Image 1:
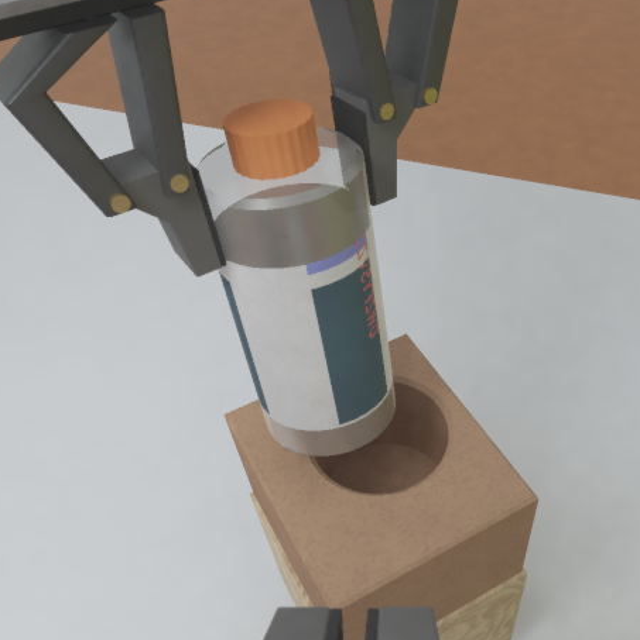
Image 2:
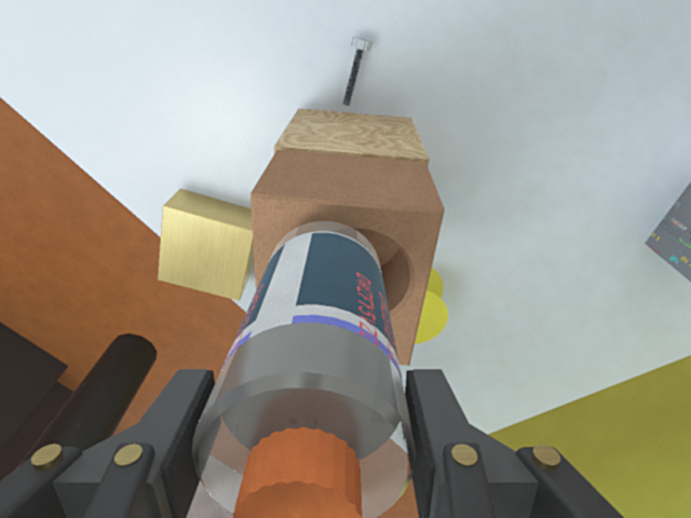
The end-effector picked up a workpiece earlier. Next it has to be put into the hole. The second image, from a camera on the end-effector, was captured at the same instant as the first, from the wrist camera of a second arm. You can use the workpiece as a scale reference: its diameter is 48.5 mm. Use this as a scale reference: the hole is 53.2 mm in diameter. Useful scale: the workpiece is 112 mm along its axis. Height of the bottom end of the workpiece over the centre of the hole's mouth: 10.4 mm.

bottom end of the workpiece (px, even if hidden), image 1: (331, 411)
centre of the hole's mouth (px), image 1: (379, 431)
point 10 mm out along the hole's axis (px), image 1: (378, 416)
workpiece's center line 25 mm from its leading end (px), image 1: (320, 360)
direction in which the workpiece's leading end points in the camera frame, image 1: [0.07, 0.71, 0.70]
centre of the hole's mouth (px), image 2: (354, 281)
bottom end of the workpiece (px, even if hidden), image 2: (325, 272)
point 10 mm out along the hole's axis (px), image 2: (354, 293)
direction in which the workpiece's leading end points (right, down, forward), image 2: [0.00, -0.39, 0.92]
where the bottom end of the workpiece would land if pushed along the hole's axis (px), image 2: (327, 259)
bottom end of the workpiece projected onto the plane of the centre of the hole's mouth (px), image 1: (334, 427)
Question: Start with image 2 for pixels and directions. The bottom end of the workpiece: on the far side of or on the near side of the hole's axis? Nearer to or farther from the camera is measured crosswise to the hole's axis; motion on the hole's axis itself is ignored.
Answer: near side
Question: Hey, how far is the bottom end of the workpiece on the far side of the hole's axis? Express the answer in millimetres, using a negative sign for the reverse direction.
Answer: -10.7
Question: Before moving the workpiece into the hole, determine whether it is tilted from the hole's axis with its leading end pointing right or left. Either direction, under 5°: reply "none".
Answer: none
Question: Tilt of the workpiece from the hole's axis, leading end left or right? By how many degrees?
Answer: 1° left
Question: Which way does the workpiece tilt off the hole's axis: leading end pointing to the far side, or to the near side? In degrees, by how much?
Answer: 9° to the far side
